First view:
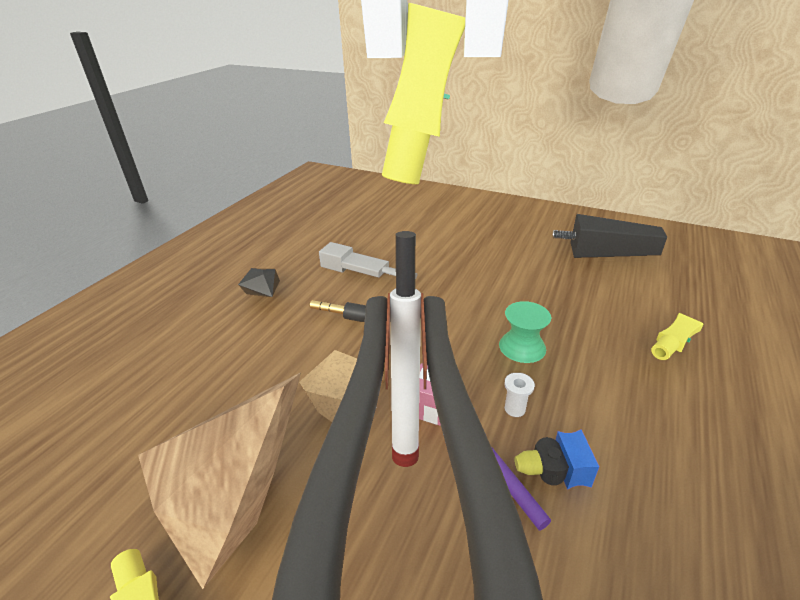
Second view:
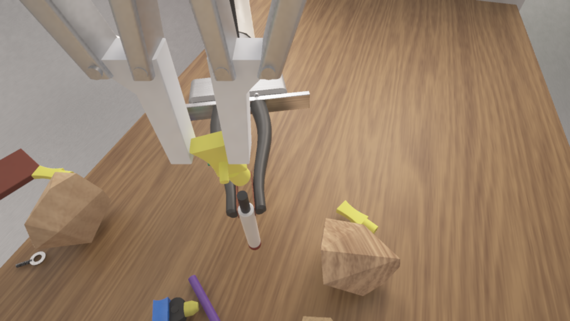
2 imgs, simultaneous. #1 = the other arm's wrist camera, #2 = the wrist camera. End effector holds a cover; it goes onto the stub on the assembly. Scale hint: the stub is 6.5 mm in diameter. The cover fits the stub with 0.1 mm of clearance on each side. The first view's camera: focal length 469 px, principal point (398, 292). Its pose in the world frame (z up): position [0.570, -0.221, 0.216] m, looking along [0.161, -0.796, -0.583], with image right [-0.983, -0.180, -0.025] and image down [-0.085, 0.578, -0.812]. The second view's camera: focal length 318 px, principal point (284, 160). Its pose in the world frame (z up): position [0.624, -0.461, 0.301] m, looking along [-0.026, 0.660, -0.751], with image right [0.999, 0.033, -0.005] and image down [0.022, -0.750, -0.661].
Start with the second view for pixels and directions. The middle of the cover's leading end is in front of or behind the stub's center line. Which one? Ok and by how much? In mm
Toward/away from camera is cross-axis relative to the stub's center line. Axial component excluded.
behind, 2.4 mm

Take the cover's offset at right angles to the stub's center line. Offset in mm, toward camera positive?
-2.4 mm

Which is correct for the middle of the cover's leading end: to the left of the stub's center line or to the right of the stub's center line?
right

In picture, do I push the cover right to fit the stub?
No

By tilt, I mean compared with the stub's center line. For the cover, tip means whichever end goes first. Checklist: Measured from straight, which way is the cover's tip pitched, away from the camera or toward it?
The tip is pitched 5° away from the camera.

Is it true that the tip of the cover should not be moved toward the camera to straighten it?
No

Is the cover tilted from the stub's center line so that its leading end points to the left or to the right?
right

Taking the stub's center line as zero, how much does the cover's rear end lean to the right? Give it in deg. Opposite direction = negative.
-14
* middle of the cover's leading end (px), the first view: (400, 180)
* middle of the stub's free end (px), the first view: (405, 234)
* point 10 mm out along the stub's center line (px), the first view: (405, 203)
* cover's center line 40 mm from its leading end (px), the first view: (433, 32)
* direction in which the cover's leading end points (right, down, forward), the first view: [-0.23, 0.92, 0.32]
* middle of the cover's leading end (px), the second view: (241, 176)
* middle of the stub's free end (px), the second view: (242, 195)
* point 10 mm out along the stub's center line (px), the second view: (240, 187)
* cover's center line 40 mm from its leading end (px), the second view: (211, 146)
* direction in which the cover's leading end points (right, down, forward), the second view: [0.21, 0.38, 0.90]
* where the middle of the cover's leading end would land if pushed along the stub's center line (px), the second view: (244, 190)
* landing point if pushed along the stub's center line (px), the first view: (400, 237)

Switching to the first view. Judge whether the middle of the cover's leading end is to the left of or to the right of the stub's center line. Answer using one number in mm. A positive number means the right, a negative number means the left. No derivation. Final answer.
-1.6

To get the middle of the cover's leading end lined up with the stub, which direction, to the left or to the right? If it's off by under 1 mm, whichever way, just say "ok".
right
